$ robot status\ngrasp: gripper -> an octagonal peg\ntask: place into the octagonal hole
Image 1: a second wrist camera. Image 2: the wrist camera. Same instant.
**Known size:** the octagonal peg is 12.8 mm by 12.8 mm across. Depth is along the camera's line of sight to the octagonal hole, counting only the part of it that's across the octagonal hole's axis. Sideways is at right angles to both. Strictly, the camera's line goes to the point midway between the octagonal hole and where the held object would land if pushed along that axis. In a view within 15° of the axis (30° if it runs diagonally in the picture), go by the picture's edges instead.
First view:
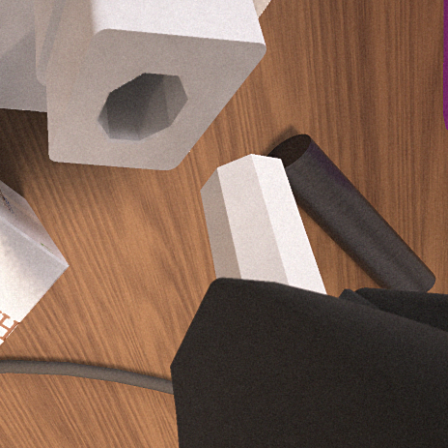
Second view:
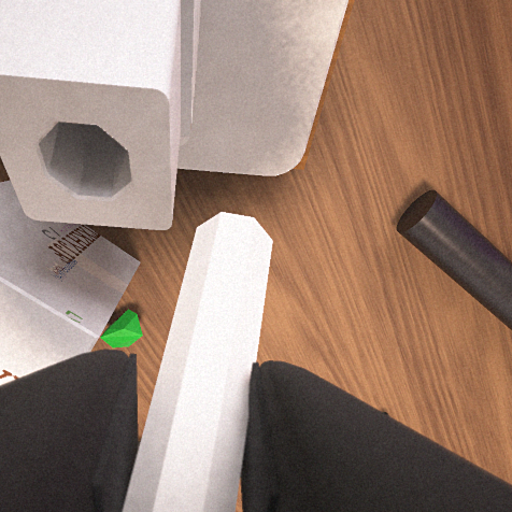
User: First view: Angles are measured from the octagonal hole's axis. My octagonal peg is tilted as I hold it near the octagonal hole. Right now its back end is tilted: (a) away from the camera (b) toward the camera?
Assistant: b
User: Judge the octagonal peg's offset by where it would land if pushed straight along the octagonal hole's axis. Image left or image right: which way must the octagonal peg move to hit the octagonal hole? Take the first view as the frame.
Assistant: Image left
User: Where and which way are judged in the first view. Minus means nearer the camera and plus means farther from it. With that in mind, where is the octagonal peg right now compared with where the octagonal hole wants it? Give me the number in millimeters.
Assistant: +22.2 mm
